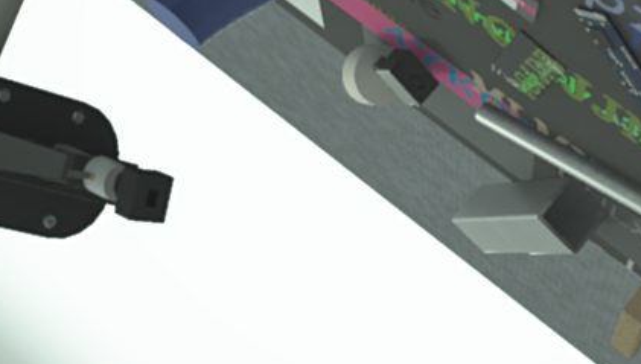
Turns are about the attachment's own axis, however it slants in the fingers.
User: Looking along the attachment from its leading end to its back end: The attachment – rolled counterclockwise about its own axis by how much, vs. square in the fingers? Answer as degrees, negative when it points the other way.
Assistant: 8
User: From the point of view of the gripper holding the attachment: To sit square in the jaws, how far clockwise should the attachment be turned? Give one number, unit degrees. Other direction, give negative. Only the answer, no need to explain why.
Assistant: -8
